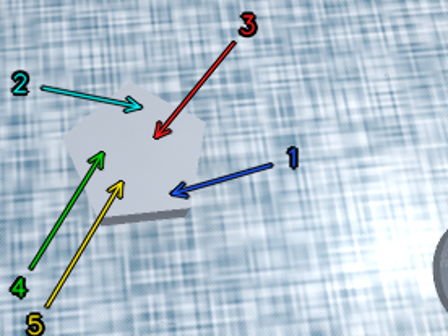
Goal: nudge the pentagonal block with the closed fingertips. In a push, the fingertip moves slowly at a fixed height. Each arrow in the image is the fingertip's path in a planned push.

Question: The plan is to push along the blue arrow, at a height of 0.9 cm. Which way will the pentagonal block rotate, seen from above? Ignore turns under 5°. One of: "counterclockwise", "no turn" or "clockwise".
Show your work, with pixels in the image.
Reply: The push goes from [270, 165] to [172, 193].
In the image, it goes mostly left.
The center of mass is at [137, 159].
The push's line passes below the center of mass.
Pushing left, below the center of mass, turns it clockwise.
Answer: clockwise
